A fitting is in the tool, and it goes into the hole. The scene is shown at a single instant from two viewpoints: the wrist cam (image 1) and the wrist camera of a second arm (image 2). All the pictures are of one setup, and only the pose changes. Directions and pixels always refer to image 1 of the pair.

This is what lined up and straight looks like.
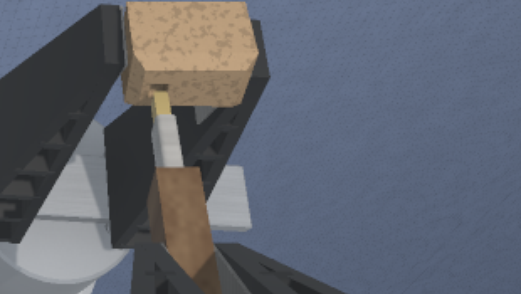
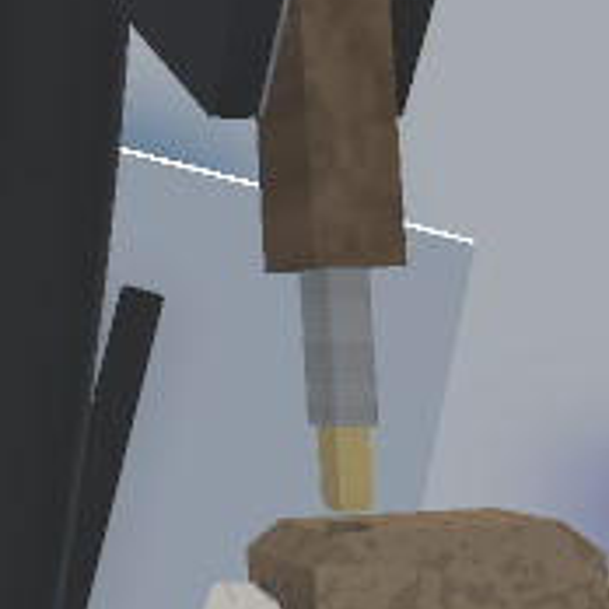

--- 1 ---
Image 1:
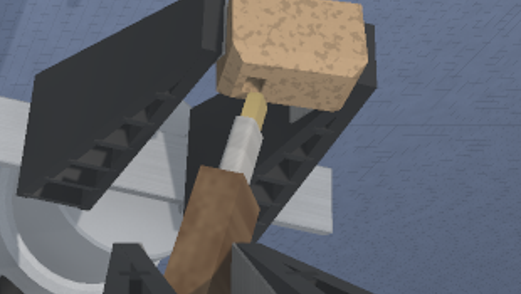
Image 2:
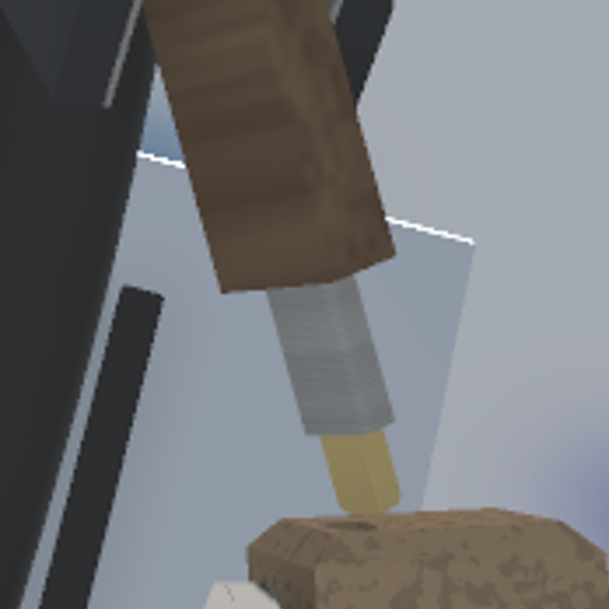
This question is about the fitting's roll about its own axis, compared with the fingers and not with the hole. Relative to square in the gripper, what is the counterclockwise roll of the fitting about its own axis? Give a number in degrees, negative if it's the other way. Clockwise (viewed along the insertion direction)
27

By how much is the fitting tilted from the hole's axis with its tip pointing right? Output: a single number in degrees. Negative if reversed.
15
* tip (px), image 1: [258, 97]
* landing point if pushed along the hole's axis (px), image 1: [258, 91]

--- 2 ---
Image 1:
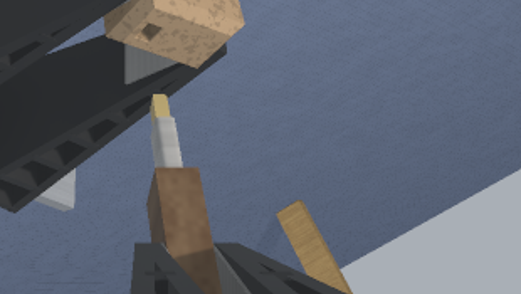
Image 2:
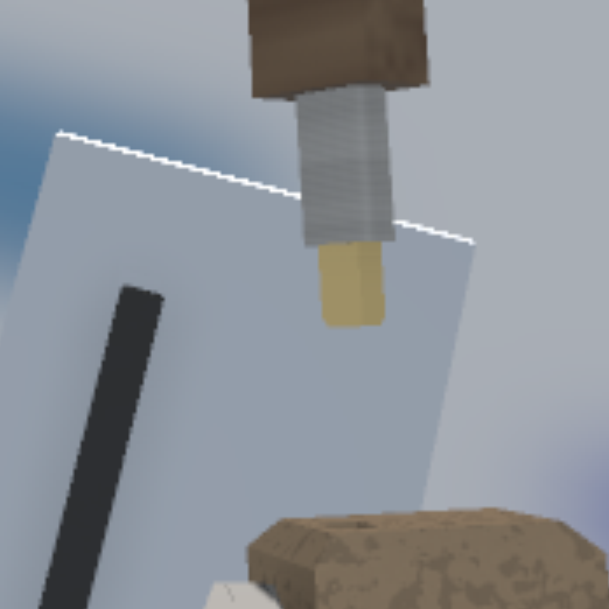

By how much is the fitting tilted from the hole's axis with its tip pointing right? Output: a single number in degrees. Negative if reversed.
0
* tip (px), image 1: [157, 99]
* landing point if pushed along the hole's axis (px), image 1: [148, 38]

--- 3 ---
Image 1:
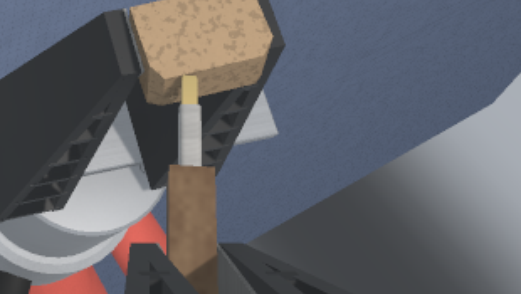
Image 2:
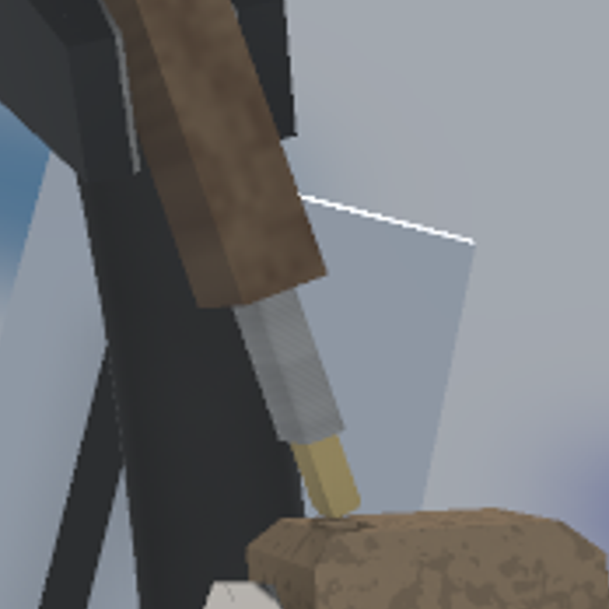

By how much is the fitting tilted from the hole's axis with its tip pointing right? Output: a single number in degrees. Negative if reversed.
18
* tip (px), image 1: [189, 79]
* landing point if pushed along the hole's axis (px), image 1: [188, 77]

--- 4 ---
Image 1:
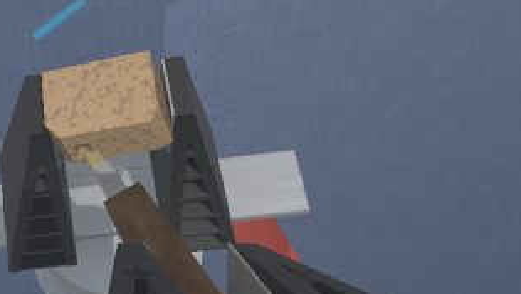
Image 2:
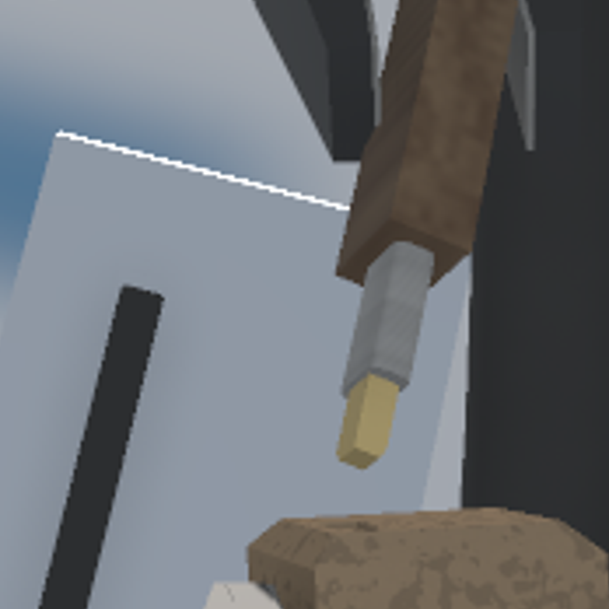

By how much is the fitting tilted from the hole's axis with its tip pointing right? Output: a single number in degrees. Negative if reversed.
-18
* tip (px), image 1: [93, 159]
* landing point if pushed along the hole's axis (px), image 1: [91, 138]
